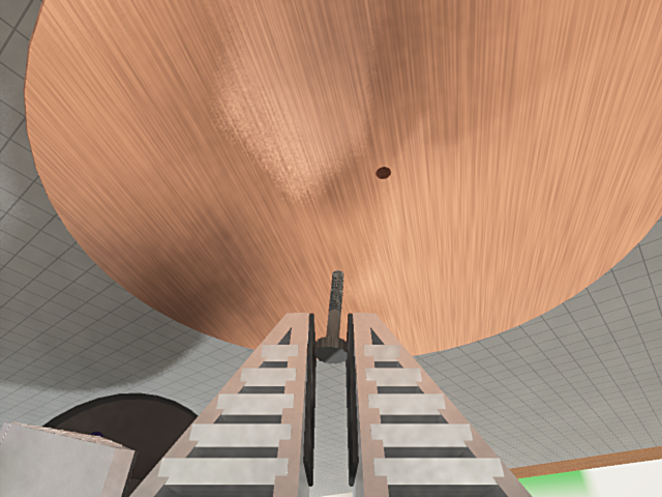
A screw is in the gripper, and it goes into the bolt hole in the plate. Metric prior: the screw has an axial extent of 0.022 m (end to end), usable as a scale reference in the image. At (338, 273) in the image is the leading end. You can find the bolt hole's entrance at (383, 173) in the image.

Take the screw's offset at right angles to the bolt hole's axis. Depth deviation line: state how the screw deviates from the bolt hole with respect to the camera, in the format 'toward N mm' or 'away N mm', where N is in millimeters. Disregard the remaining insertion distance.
away 22.1 mm
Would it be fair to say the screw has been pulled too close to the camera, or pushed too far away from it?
pushed
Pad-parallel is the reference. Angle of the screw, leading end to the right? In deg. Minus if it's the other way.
5
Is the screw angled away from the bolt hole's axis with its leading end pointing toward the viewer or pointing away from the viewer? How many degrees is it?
Away, 3°
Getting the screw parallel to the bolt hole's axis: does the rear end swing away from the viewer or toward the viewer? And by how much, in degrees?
Away, 3°
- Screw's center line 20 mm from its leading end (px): (331, 346)
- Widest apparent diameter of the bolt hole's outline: 16 px
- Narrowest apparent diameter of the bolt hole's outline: 12 px
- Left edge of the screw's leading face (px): (332, 273)
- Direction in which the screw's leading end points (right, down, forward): [0.08, -0.72, 0.69]
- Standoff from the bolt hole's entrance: 9.8 mm
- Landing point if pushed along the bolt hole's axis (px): (337, 243)
